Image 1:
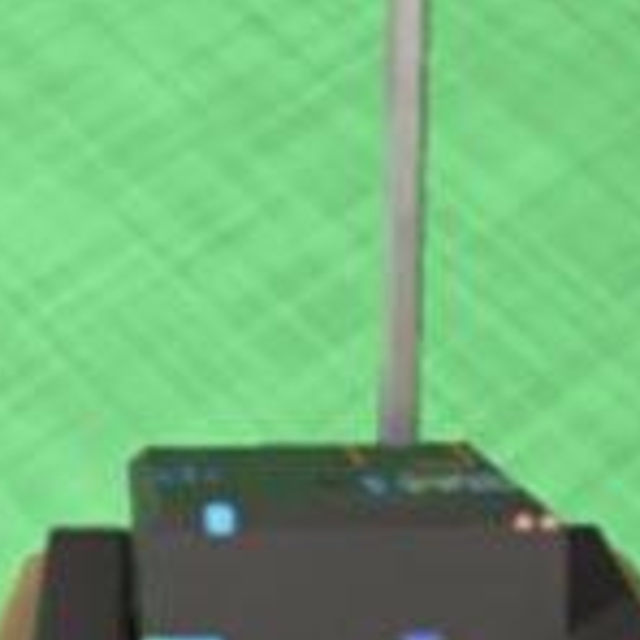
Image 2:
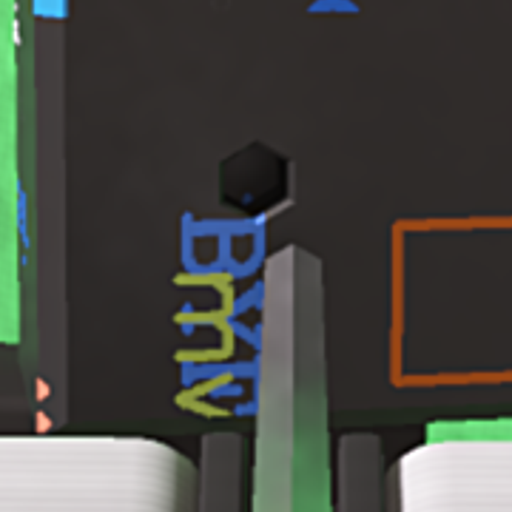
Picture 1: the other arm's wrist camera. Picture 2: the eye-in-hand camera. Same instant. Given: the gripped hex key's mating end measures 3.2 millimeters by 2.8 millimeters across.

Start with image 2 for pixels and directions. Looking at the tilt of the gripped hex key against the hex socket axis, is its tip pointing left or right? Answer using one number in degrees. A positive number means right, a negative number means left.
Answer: +10

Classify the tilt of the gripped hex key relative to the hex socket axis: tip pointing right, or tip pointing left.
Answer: Right

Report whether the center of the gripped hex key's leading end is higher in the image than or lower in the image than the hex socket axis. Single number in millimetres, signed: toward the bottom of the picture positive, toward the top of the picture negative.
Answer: +4.2

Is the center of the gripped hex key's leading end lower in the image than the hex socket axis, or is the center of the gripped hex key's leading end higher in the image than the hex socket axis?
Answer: Lower

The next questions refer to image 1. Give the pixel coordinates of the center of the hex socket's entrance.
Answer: [342, 481]

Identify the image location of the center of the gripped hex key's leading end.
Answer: [398, 441]

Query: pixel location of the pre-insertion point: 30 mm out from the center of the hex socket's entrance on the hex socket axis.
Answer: [337, 60]

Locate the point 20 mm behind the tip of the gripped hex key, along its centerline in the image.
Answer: [403, 169]

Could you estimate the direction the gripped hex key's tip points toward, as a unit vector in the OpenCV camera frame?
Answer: [0.01, 0.98, 0.22]

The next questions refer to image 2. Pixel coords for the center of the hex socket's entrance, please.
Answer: [256, 182]

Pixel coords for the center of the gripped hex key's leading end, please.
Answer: [293, 274]

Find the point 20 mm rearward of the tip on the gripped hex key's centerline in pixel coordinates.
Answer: [292, 388]

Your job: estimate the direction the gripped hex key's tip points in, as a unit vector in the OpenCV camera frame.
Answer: [0.03, -0.16, 0.99]

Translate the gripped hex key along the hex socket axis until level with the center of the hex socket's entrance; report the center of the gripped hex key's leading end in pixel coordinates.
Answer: [284, 262]

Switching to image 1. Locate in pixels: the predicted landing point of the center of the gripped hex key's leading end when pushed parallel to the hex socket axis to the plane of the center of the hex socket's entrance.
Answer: [398, 477]

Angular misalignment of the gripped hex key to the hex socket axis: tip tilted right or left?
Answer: Left

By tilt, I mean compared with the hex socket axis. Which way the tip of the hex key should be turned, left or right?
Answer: It should be turned to the right.
